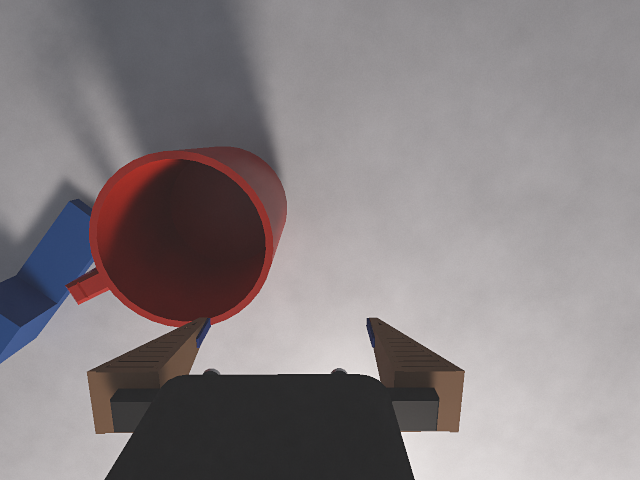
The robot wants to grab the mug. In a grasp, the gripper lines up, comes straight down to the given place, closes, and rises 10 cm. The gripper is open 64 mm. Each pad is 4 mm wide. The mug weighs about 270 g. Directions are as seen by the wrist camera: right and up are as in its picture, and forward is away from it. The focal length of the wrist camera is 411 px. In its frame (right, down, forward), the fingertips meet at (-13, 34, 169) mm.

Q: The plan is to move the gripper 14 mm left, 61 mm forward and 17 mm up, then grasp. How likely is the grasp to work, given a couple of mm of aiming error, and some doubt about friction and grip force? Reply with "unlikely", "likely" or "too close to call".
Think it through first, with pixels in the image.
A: Open fingertips: (215, 269) and (329, 270)
Their height above the table: 69 mm
Way in: clear.
The fingers overlap it by 35 mm from their tips.
Width at the pads: 8 mm
Once gripped, the pads press on it about 5° from head-on.
Weight: about 270 g
Center of mass: (203, 223), 43 mm horizontally from the middle of where it's gripped
The pads can hold that.
Answer: likely
